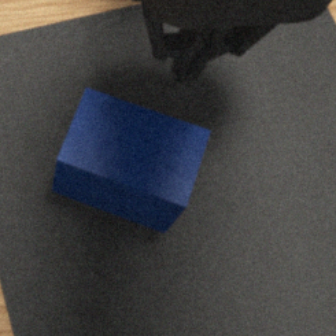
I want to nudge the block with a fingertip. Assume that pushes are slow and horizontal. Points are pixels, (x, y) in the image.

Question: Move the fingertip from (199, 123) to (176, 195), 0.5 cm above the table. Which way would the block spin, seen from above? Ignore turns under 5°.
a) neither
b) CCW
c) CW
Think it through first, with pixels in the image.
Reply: In the image, it goes mostly down.
The center of mass is at (126, 162). Projected to the push's height, it's at (121, 175).
The push's line passes right of the center of mass.
Pushing down, right of the center of mass, turns it clockwise.
Answer: c
